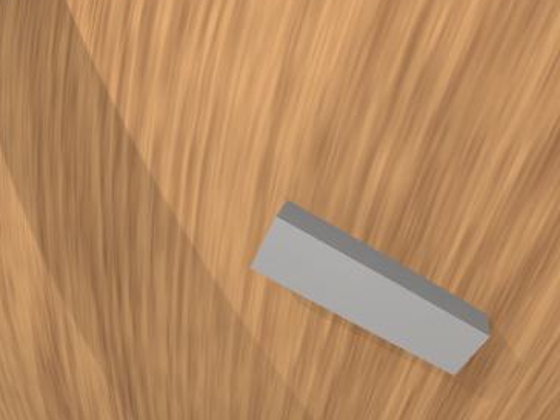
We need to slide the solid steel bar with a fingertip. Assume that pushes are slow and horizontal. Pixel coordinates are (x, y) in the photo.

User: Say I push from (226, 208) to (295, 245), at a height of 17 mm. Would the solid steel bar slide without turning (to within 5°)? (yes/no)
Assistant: yes
